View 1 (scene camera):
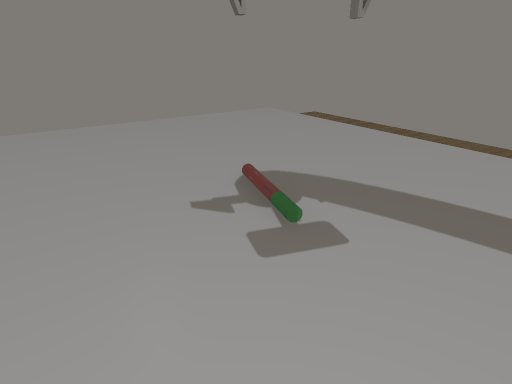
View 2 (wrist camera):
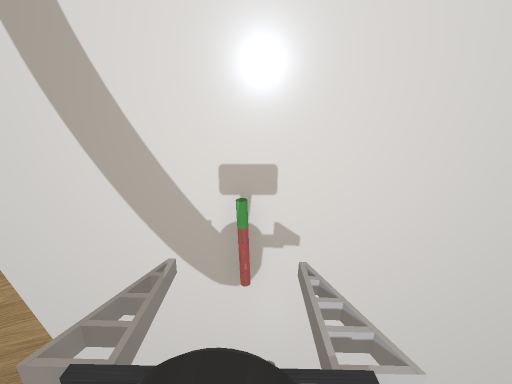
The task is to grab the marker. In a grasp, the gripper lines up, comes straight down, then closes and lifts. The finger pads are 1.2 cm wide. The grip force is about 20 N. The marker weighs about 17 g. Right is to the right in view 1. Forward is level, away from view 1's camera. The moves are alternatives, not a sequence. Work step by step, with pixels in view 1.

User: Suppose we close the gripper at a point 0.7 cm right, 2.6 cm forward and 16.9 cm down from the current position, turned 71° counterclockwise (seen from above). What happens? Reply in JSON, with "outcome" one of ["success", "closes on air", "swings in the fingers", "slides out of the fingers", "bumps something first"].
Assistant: Open fingertips: [299, 233] and [294, 194]
Their height above the table: 0.4 cm
Way in: clear.
The fingers overlap it by 1.2 cm from their tips.
They meet a corner or a slope.
That's too steep for friction to hold.
Answer: {"outcome": "slides out of the fingers"}

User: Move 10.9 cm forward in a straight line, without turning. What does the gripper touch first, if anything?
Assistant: Path of the gripper's tip: [301, 16] to [288, 25]
Height above the table: 17.3 cm to 17.3 cm
Nothing is in the way.
Answer: Nothing
